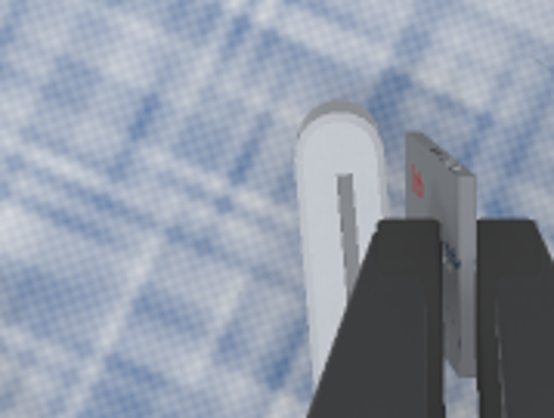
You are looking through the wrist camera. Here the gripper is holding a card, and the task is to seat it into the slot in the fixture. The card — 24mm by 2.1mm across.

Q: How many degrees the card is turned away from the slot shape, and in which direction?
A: 4.8° clockwise
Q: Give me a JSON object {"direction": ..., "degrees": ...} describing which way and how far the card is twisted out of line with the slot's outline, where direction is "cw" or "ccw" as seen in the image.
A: {"direction": "cw", "degrees": 4.8}
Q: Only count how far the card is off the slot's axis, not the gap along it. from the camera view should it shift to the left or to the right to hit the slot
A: to the left
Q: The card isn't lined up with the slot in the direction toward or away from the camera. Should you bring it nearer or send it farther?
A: Farther
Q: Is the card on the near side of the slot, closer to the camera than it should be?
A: Yes
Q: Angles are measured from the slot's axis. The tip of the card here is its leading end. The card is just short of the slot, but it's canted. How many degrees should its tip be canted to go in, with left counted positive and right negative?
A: -7.5°
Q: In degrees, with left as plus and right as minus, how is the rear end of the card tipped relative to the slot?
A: -7.5°
